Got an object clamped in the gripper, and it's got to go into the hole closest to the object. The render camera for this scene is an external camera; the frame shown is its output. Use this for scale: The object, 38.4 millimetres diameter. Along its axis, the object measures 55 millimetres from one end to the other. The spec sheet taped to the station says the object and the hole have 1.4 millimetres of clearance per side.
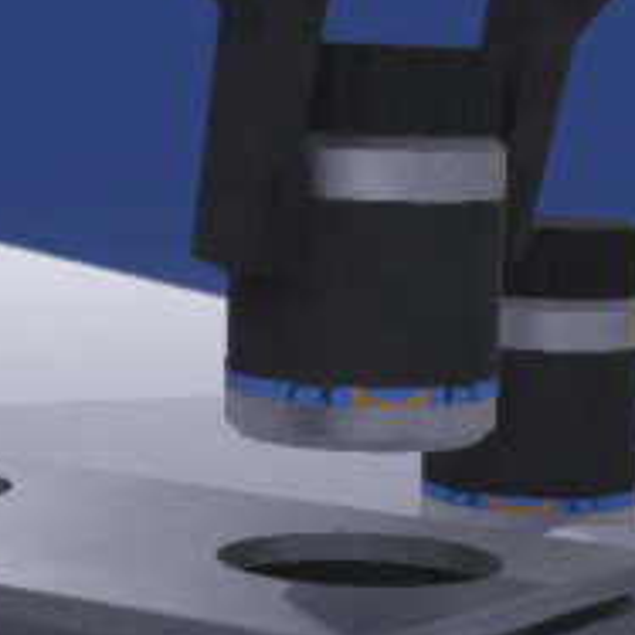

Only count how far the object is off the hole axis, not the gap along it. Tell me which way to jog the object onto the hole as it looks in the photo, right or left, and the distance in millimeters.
Right, 0.9 millimeters

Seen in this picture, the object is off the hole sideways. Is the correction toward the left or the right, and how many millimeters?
Toward the right, 0.9 mm

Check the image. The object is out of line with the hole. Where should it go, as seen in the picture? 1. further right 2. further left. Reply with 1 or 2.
1
